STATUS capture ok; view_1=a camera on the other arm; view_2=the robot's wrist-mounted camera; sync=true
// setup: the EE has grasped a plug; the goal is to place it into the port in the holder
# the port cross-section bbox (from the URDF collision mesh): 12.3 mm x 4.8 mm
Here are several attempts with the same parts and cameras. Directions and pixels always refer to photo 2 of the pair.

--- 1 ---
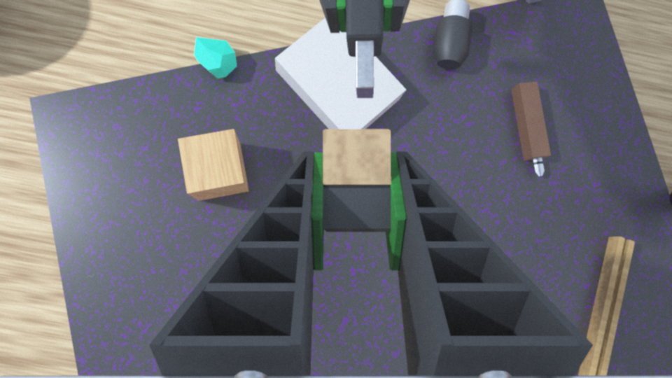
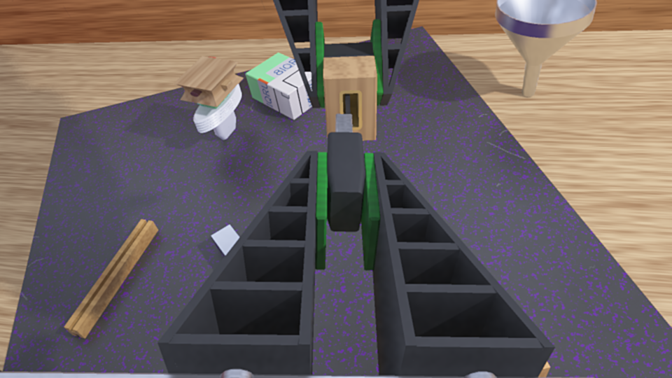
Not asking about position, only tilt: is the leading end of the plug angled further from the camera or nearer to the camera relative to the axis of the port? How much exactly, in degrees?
0 degrees
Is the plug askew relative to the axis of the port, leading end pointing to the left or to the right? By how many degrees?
0 degrees
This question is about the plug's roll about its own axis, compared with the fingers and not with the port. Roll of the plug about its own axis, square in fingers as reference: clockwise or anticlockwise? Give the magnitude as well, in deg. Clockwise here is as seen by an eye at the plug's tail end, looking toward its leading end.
0 degrees
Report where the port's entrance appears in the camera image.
(350,110)
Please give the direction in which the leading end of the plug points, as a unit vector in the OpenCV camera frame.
[0.00, -0.64, 0.77]
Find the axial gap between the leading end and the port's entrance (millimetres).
11.0

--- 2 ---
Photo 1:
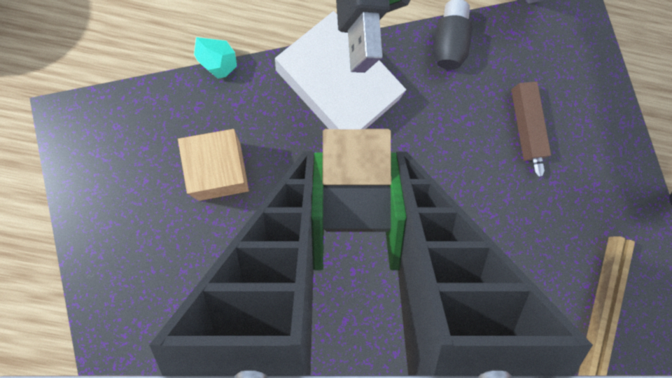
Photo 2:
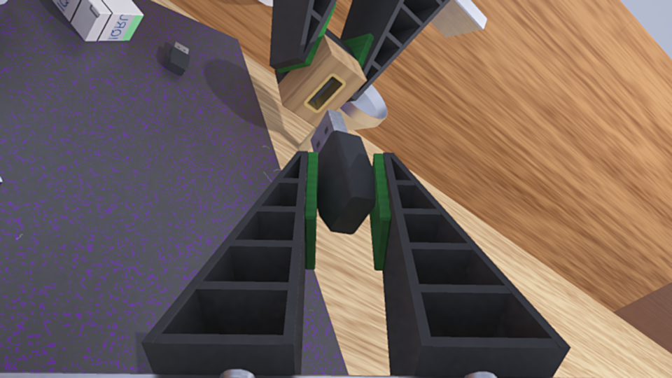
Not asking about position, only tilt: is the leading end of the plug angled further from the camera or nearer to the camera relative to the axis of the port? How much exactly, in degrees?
4 degrees nearer
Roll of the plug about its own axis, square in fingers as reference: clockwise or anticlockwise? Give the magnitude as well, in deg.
25 degrees clockwise
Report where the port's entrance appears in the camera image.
(324,93)
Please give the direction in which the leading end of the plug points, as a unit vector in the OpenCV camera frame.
[-0.20, -0.71, 0.68]
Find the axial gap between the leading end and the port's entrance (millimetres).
18.8

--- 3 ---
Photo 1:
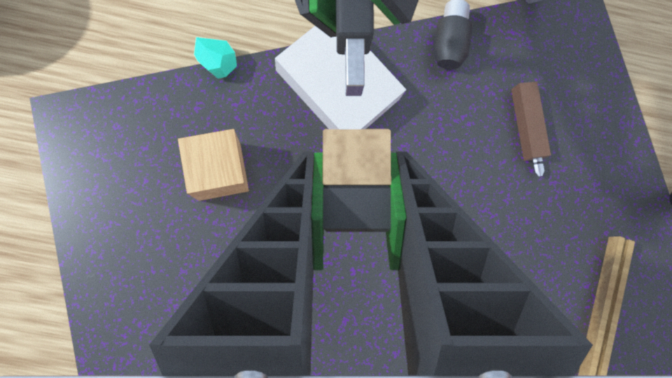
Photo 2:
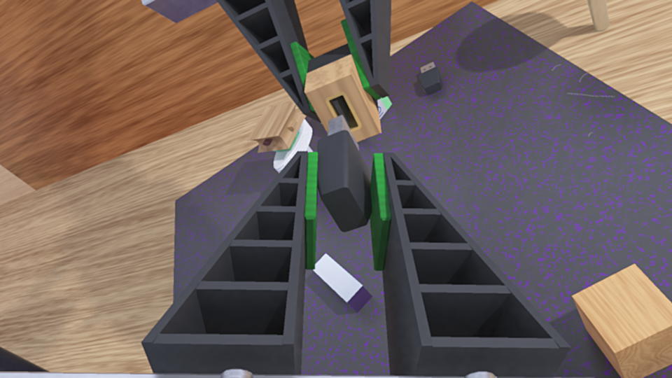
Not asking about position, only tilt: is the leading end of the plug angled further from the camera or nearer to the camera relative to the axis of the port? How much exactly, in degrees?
0 degrees
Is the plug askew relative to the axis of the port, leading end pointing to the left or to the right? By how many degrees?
0 degrees
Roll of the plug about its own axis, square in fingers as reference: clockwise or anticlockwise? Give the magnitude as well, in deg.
27 degrees anticlockwise
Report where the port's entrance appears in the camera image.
(343,113)
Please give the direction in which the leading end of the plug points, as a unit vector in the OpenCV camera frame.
[0.01, -0.61, 0.79]
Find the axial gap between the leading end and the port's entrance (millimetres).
11.6

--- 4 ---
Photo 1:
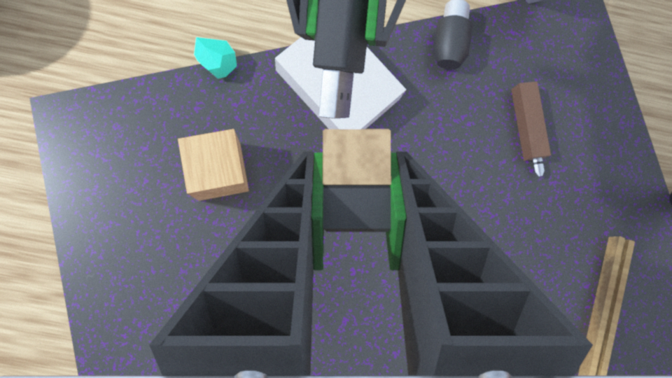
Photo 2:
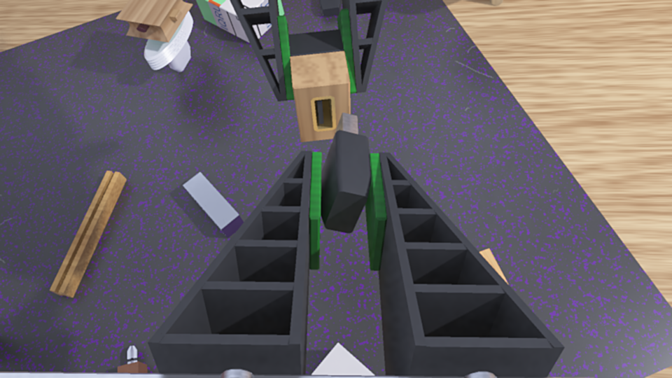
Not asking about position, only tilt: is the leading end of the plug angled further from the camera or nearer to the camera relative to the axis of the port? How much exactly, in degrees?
14 degrees further
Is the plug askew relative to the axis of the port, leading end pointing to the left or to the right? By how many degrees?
5 degrees right
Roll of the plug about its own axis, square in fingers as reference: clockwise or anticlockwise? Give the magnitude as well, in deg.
15 degrees clockwise
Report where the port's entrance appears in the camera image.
(323,114)
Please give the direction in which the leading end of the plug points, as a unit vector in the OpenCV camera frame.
[0.00, -0.65, 0.76]
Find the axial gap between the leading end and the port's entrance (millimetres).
5.2
